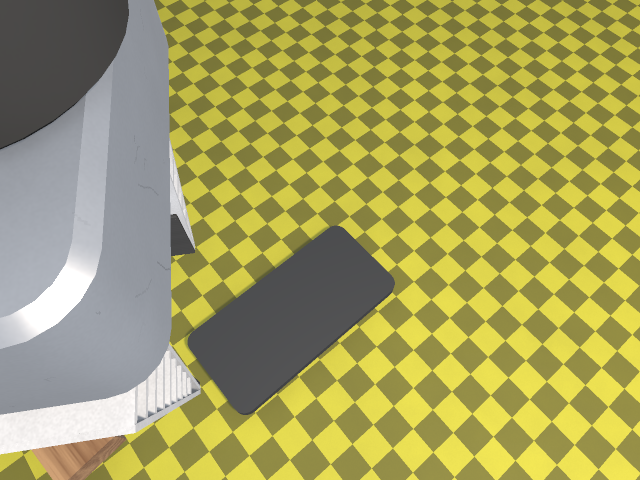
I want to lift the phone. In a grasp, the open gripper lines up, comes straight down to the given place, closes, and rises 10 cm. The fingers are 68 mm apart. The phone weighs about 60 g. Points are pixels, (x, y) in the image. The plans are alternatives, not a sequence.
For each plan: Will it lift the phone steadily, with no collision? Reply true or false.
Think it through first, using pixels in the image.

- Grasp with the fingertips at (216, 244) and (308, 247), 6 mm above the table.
Way in: a finger hits the phone at (310, 242).
Answer: false

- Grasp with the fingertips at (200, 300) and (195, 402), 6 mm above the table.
Way in: clear.
The fingers overlap it by 2 mm from their tips.
They meet a corner or a slope.
That's too steep for friction to hold.
Answer: false
